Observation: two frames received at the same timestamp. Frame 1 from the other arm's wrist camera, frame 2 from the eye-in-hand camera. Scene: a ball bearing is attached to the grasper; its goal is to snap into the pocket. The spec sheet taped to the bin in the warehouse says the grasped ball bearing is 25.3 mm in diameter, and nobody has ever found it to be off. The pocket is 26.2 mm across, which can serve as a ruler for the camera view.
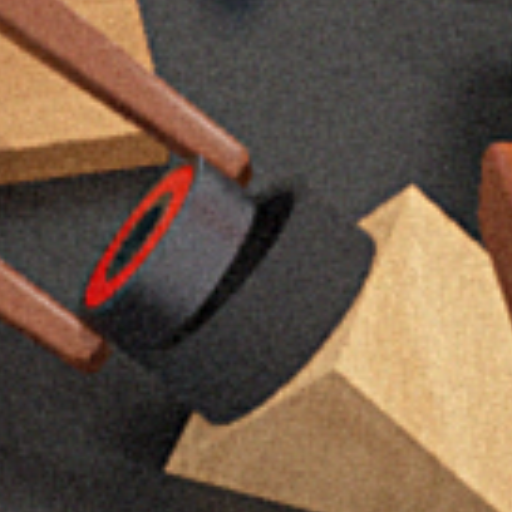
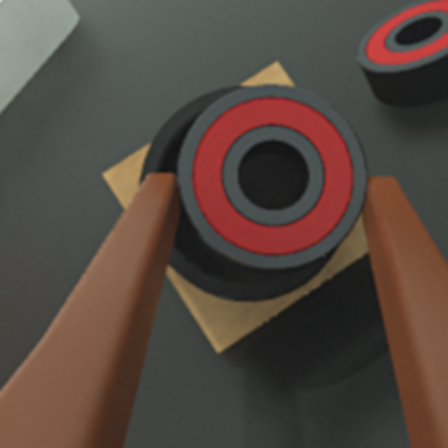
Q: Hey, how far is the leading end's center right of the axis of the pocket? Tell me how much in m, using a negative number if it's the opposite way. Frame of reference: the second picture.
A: 0.0032
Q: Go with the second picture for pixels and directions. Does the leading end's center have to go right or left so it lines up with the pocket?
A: Left
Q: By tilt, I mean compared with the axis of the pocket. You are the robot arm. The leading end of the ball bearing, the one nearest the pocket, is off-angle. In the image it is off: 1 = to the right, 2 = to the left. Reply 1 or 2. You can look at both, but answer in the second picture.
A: 2
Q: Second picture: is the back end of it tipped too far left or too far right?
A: right
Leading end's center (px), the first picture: [190, 275]
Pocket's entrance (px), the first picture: [221, 268]
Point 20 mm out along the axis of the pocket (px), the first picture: [101, 164]
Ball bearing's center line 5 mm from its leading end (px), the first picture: [159, 251]
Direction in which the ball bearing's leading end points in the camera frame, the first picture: [0.78, 0.59, 0.18]
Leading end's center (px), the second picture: [268, 186]
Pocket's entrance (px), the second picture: [246, 189]
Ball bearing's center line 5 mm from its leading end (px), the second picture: [271, 179]
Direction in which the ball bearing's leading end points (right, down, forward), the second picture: [-0.06, 0.20, 0.98]
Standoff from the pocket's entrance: 0.0025 m
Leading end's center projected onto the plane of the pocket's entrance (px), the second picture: [268, 189]
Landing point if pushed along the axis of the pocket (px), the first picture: [205, 288]
